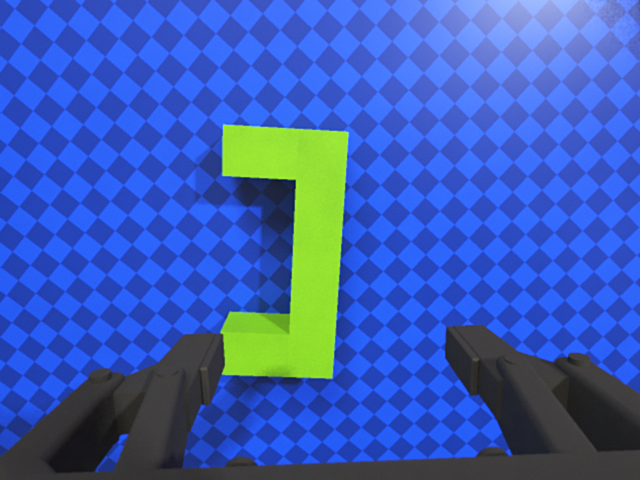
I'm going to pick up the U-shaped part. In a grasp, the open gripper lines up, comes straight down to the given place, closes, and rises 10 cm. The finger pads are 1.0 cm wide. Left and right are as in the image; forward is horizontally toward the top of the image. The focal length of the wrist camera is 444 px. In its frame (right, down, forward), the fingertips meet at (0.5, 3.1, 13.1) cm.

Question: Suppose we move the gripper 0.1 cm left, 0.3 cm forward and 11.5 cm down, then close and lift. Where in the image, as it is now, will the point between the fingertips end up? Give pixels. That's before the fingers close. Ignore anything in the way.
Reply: (319, 250)

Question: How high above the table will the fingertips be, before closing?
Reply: 0.2 cm

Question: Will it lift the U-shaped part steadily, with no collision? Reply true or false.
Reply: true

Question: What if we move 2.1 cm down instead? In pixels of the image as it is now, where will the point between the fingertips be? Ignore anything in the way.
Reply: (331, 318)

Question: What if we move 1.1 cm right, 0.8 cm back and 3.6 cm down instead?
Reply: (358, 324)

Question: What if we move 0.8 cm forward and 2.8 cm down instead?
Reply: (330, 291)

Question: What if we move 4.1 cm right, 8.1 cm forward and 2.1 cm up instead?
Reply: (534, 32)
